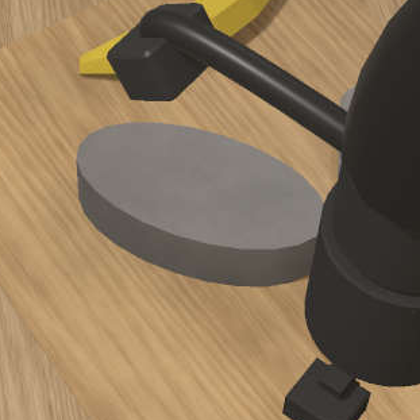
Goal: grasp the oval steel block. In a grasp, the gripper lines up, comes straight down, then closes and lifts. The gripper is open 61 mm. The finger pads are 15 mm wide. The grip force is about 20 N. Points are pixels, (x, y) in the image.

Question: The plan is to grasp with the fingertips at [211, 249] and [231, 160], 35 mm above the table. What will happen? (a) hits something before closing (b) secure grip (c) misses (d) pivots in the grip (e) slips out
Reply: a
